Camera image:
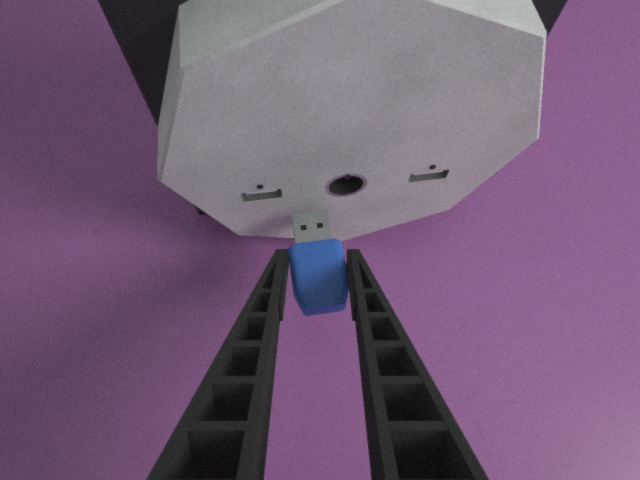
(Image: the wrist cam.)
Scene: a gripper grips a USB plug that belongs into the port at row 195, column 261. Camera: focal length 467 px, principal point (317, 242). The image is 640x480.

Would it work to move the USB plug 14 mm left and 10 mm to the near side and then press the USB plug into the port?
Yes. It's already straight, so go ahead.

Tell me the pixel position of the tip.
(309, 214)

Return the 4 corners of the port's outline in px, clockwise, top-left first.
(240, 193), (281, 188), (282, 197), (242, 201)

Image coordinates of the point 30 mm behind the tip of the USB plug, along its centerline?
(323, 300)

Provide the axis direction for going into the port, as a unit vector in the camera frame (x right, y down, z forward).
[-0.14, -0.90, 0.41]

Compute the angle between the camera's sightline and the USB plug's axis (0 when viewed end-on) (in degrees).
60.1°

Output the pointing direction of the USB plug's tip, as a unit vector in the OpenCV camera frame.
[-0.14, -0.88, 0.45]

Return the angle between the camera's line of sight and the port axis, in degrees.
59.0°

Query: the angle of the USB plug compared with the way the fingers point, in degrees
36.6°

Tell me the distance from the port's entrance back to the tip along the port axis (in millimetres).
3 mm

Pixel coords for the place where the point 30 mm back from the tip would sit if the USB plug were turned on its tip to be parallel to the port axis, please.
(322, 301)

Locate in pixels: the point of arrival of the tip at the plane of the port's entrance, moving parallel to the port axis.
(308, 206)
